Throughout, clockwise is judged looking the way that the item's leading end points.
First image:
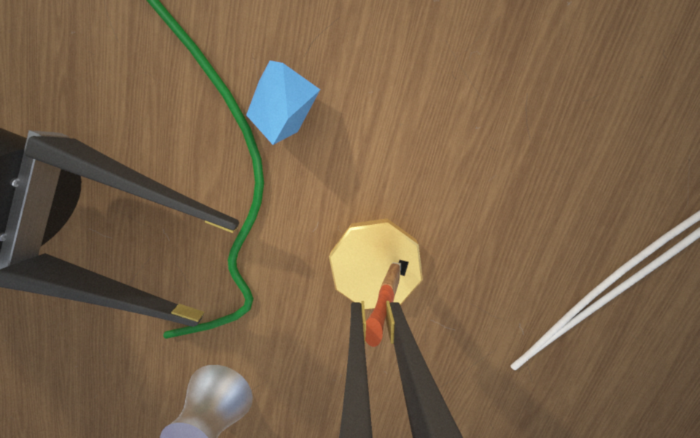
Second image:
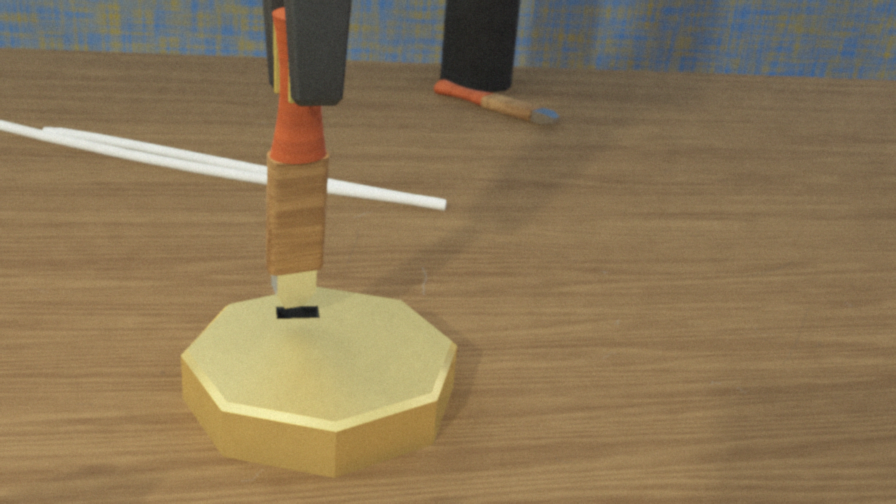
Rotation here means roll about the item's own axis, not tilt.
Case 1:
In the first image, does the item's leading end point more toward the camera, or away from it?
Away
